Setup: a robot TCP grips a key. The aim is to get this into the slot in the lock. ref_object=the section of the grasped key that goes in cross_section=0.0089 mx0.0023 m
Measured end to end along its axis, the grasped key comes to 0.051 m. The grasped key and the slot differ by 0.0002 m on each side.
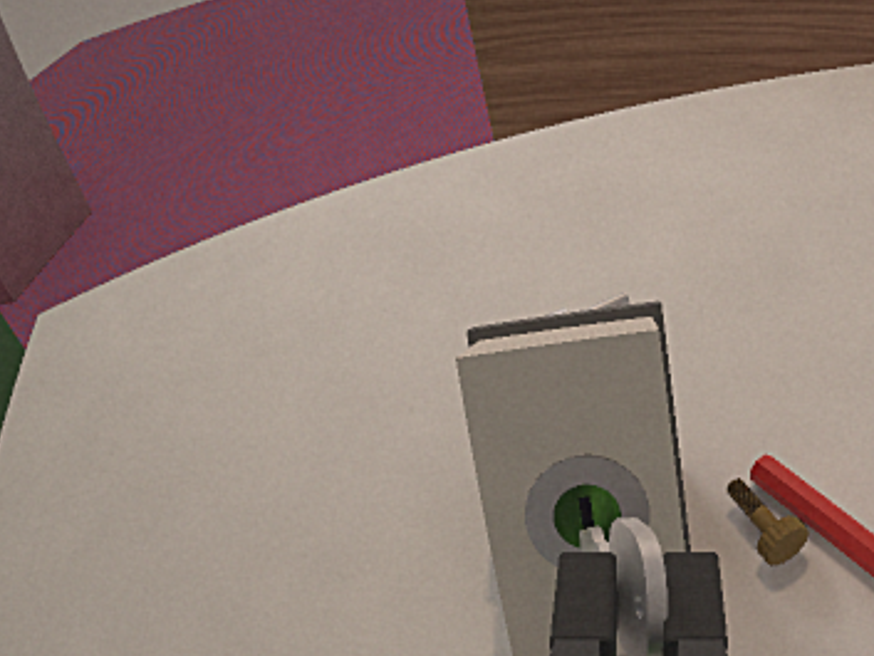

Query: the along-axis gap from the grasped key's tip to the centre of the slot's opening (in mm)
3.4
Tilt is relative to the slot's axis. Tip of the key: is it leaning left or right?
Left.
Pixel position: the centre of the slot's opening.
x=587, y=517
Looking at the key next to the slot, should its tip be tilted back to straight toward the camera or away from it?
Its tip should be tilted back toward the camera.
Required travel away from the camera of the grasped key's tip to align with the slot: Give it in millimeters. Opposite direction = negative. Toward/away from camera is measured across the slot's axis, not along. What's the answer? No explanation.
-3.2
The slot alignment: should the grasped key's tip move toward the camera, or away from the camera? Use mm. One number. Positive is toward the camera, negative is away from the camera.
+3.2
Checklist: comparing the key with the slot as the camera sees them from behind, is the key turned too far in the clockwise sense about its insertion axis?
Yes
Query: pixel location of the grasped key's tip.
x=585, y=536
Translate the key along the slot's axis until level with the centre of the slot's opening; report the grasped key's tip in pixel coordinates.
x=585, y=530
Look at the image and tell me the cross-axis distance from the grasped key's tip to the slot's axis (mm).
3.2
